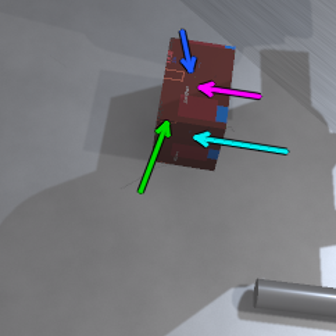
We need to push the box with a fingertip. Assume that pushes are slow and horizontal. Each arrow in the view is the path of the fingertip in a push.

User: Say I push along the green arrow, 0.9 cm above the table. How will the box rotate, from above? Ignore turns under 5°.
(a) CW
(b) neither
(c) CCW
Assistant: a
